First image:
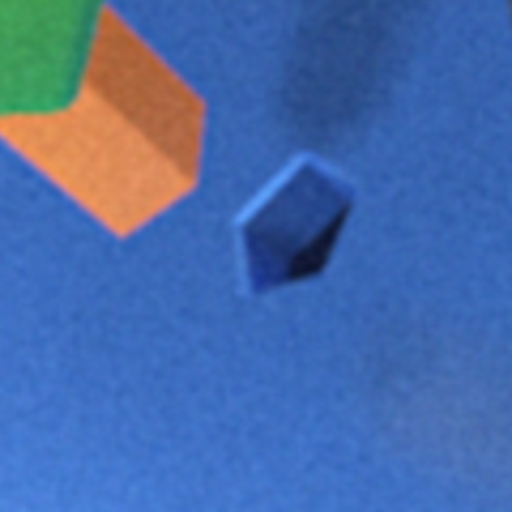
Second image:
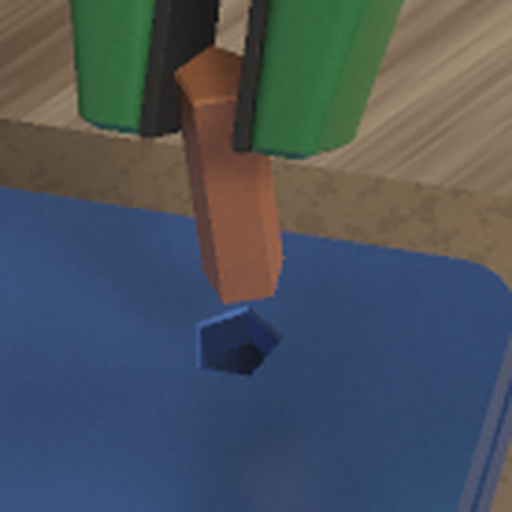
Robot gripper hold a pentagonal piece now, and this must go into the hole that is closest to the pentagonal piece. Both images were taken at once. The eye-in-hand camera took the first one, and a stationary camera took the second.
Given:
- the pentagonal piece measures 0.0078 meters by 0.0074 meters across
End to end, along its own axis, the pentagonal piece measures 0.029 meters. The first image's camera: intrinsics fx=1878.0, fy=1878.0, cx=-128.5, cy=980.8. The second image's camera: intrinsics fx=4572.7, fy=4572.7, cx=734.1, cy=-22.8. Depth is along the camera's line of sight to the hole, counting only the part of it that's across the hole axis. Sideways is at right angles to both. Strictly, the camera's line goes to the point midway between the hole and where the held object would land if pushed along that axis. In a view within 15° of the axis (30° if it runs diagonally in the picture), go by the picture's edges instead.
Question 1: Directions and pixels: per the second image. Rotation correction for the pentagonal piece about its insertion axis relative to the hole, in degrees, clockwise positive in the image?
+23
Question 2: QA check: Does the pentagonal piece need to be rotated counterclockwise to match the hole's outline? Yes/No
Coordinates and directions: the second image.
No
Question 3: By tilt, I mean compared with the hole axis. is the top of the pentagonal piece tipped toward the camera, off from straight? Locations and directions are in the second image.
no
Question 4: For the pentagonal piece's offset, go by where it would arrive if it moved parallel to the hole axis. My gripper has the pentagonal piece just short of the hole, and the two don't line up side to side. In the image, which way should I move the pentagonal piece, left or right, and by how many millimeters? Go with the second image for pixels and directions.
Left, 2 mm
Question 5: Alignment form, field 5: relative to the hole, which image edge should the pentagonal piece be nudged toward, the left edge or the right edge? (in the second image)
Left edge
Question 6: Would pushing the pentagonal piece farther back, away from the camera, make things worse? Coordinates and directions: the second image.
No
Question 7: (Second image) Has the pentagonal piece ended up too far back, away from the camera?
No
